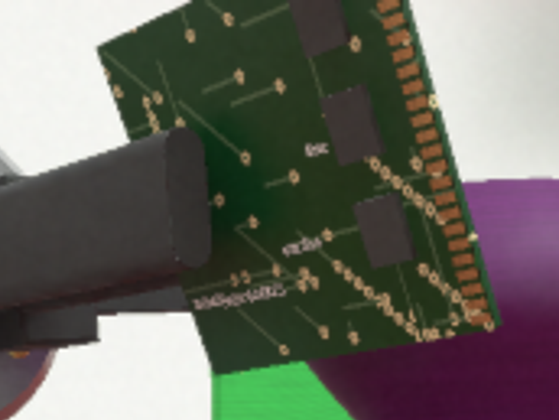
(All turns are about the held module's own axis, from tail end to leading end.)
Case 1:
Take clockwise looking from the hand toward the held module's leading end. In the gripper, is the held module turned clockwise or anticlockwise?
Clockwise
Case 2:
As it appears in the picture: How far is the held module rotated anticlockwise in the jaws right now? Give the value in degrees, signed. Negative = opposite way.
+18
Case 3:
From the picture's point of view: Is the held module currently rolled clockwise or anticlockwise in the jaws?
Anticlockwise
